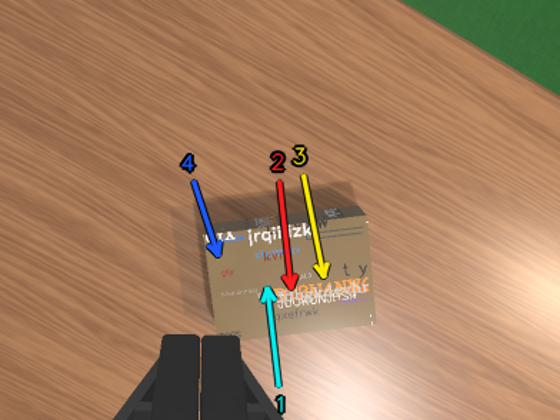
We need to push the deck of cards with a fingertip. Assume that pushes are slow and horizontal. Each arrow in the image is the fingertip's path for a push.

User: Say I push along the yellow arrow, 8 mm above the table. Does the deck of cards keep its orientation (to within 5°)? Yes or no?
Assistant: No
